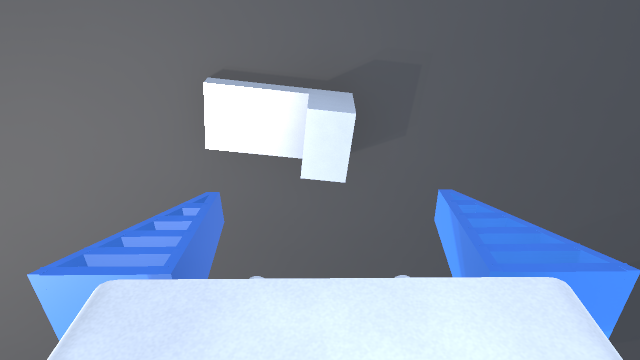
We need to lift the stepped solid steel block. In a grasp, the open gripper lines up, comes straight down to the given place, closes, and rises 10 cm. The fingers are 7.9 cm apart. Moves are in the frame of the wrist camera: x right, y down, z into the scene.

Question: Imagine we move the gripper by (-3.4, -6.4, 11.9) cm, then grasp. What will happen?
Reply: A finger hits the stepped solid steel block on the way in.

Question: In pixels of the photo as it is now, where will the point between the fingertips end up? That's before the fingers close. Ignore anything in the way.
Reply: (273, 97)

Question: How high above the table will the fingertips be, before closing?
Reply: 1.9 cm

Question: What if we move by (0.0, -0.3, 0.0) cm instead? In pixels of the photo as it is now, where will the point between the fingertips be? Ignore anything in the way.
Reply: (329, 198)

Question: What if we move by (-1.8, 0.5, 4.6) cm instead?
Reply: (289, 209)
